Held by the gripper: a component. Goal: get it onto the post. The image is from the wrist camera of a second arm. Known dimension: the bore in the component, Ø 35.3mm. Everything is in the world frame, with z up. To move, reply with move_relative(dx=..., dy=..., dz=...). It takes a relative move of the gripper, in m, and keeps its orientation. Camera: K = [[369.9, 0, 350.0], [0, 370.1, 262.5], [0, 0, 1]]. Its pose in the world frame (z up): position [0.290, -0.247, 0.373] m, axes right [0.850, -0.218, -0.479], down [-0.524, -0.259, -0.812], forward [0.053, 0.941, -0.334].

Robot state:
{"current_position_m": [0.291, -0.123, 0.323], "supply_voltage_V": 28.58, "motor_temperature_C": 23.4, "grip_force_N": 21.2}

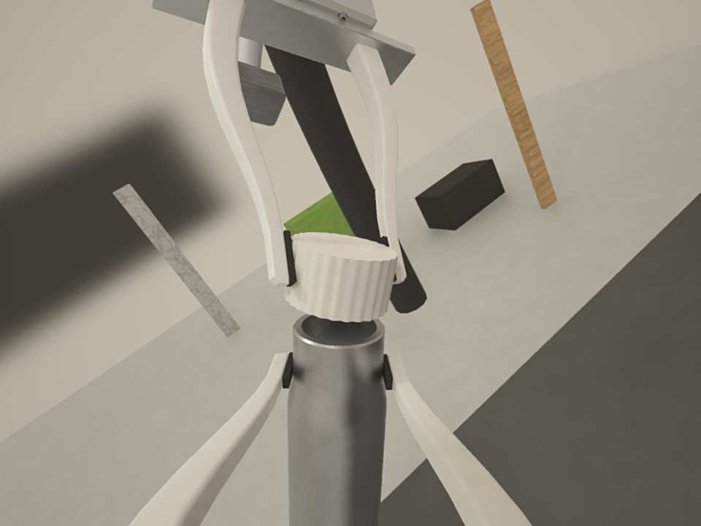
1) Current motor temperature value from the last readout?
23.4 C
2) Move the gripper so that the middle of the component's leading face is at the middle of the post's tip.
move_relative(dx=-0.004, dy=-0.003, dz=-0.008)
